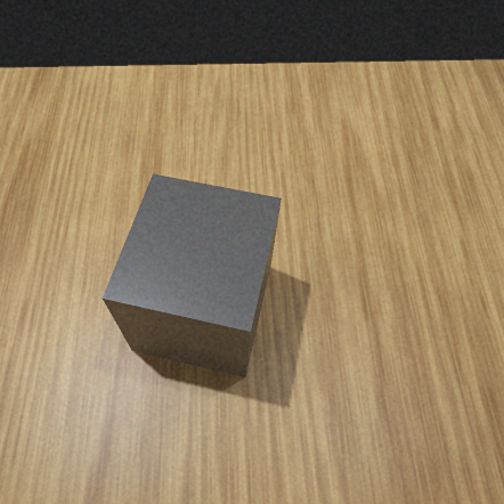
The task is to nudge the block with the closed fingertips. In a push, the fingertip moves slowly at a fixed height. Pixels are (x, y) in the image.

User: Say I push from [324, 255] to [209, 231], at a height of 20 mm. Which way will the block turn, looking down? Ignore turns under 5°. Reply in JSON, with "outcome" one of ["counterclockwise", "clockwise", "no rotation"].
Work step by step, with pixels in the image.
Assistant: In the image, it goes mostly left.
The center of mass is at [201, 279]. Projected to the push's height, it's at [202, 286].
The push's line passes above the center of mass.
Pushing left, above the center of mass, turns it counterclockwise.
Answer: {"outcome": "counterclockwise"}
